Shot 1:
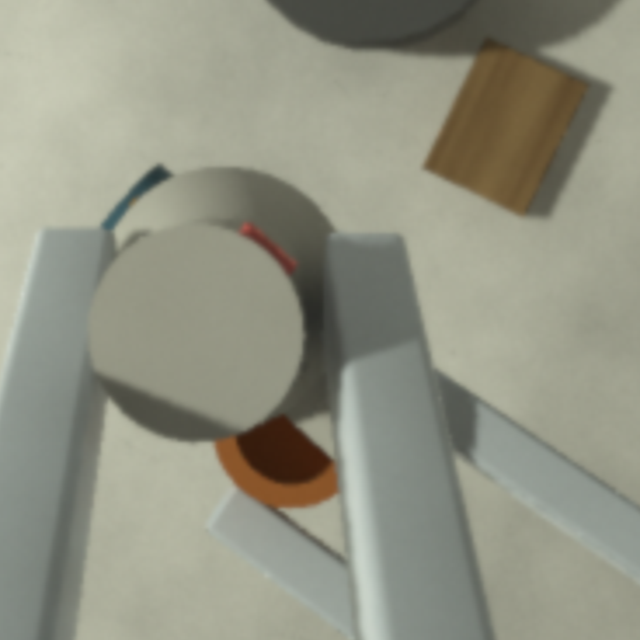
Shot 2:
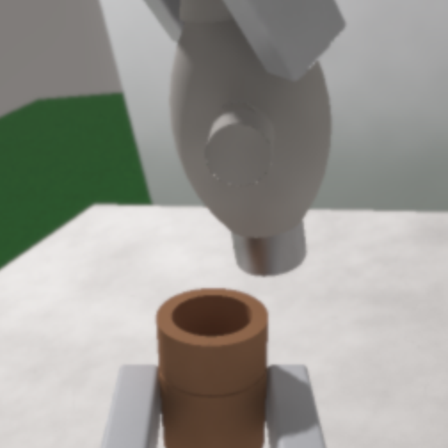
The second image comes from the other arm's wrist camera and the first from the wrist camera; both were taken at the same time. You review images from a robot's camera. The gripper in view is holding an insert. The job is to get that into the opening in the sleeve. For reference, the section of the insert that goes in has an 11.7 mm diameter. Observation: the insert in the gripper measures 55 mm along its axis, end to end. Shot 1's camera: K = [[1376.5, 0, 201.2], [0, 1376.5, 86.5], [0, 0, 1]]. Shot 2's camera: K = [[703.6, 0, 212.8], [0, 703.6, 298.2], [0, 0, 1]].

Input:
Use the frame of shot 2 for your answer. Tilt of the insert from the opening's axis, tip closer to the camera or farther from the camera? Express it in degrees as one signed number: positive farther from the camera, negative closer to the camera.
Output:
4
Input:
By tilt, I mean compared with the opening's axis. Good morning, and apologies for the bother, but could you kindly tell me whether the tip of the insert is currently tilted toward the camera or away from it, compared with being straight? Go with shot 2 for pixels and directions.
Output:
Away
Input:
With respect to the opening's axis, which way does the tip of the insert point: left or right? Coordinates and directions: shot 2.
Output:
right
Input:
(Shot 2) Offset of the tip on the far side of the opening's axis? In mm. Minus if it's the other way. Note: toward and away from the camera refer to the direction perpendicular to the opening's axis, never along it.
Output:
14
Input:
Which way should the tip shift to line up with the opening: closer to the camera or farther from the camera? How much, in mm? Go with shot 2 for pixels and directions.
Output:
14 mm closer
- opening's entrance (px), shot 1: (290, 425)
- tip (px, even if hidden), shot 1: (239, 276)
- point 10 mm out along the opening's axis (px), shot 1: (292, 426)
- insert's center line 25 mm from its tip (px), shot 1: (224, 295)
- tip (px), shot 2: (271, 258)
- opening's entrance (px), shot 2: (212, 314)
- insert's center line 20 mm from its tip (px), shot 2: (254, 142)
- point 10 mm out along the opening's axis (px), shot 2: (211, 254)
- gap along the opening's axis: 3 mm
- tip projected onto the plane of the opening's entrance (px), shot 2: (271, 272)
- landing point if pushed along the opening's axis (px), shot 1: (240, 278)
